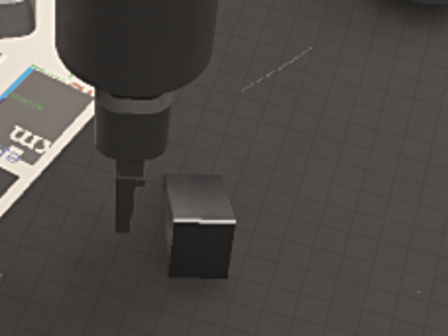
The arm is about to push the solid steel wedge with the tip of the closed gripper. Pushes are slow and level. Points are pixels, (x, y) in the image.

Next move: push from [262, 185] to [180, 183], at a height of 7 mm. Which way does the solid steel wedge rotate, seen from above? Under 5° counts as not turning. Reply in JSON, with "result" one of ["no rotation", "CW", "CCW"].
{"result": "CCW"}
